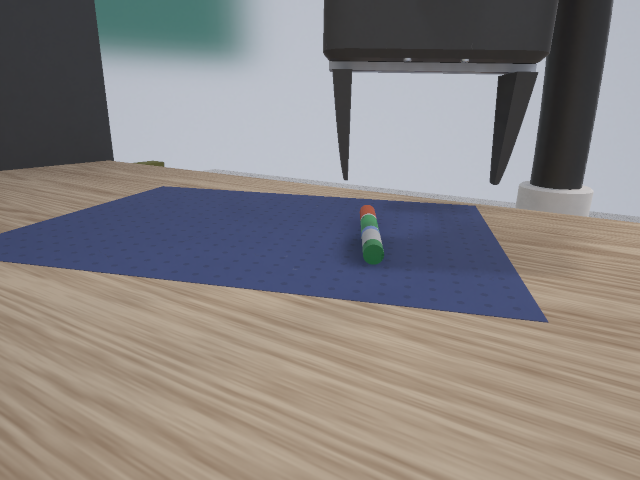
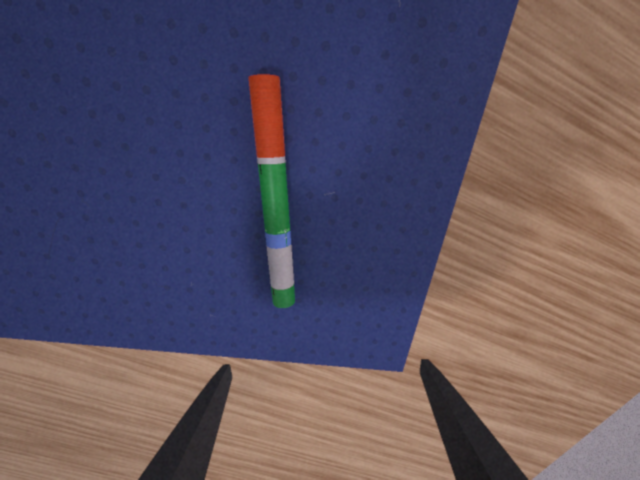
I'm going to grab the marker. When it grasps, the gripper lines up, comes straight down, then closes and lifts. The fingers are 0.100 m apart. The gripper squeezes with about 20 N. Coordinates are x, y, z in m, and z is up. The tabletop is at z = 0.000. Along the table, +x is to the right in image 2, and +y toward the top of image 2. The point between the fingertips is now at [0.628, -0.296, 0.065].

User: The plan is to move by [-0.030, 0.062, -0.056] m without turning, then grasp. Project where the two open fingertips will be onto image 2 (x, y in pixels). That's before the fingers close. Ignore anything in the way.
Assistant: [198, 225] and [355, 220]

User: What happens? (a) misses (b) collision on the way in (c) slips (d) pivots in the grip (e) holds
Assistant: e

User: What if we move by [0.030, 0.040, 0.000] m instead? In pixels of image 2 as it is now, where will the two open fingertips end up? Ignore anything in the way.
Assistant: [284, 307] and [495, 301]

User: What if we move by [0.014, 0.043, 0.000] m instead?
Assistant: [250, 302] and [462, 296]

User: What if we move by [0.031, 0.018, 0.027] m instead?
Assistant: [280, 389] and [522, 382]

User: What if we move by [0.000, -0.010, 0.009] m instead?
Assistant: [228, 397] and [423, 392]
